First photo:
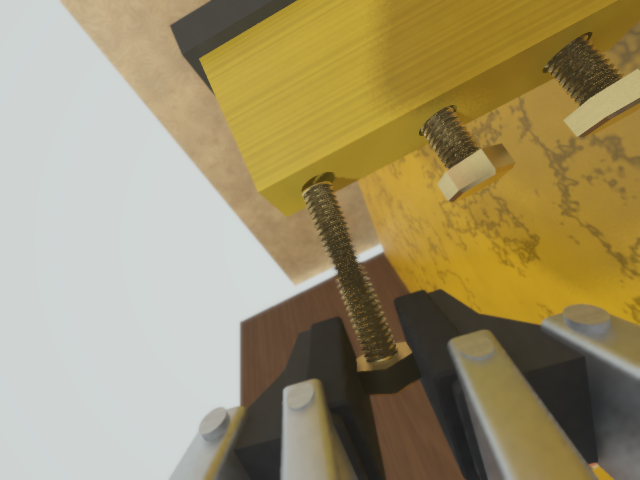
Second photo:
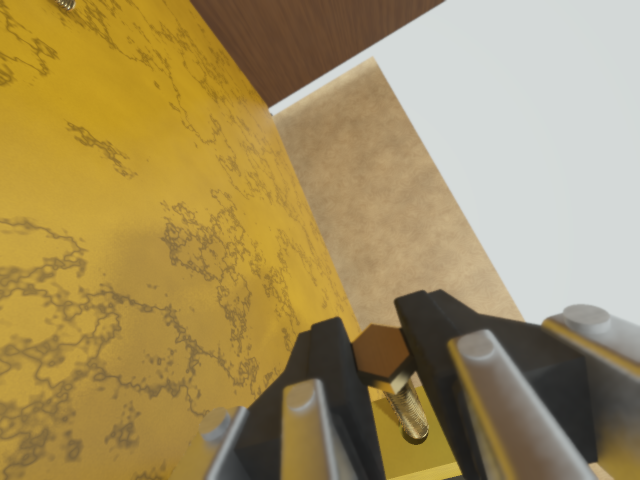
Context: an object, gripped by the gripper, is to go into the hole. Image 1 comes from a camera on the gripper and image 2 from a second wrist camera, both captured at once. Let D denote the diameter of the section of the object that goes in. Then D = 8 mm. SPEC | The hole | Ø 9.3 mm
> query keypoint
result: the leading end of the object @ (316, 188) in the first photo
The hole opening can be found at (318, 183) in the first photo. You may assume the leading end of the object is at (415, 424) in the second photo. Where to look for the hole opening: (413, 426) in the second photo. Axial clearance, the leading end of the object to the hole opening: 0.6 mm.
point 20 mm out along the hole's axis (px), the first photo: (356, 256)
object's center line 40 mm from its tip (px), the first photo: (379, 347)
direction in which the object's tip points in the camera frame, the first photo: [-0.36, -0.93, 0.12]
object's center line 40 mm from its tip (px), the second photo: (387, 364)
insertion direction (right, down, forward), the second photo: [0.44, 0.64, 0.63]
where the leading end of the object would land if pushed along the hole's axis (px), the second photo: (415, 424)
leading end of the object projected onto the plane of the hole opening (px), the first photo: (315, 186)
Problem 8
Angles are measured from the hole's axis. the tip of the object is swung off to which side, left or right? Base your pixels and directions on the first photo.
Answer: right
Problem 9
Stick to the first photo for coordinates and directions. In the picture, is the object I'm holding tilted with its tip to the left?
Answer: No
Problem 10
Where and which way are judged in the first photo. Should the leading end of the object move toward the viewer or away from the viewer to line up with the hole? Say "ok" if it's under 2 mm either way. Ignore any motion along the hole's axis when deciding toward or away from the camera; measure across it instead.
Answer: ok
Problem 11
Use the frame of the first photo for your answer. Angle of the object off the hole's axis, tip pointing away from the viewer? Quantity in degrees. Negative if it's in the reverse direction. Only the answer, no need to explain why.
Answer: -6
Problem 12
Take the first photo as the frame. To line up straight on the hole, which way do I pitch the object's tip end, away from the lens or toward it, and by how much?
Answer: Away from the lens, 6°
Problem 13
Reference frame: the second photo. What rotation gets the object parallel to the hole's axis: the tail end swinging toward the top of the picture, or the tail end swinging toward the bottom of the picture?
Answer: down
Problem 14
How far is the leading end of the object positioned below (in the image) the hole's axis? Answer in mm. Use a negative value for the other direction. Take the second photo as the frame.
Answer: -0.4
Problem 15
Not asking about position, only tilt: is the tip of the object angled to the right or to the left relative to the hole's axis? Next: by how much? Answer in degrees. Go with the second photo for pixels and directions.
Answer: left, 4°
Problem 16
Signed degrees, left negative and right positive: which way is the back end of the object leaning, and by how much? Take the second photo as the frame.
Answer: +4°
